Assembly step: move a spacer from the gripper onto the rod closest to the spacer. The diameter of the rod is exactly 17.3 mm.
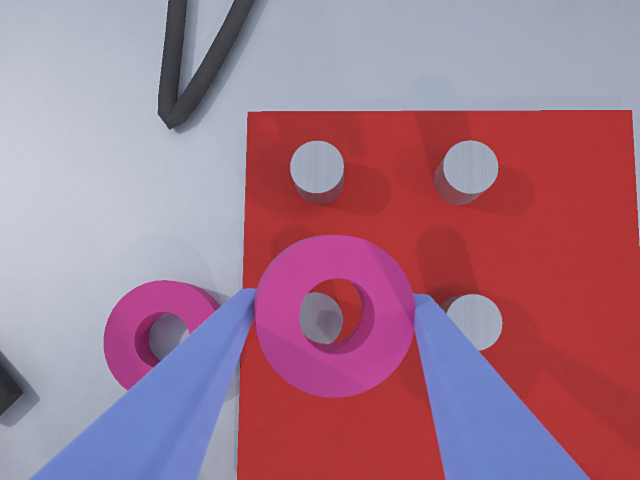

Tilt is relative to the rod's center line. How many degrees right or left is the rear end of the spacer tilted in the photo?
11° right.
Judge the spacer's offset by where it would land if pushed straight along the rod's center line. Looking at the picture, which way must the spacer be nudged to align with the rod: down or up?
Down
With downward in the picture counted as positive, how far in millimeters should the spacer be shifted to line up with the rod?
+3.5 mm
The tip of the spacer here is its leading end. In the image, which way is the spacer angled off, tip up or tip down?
Tip up
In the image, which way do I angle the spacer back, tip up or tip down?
Tip down
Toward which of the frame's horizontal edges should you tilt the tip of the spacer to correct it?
Toward the bottom edge
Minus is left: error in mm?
4.8 mm
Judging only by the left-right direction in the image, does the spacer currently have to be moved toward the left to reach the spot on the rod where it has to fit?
Yes
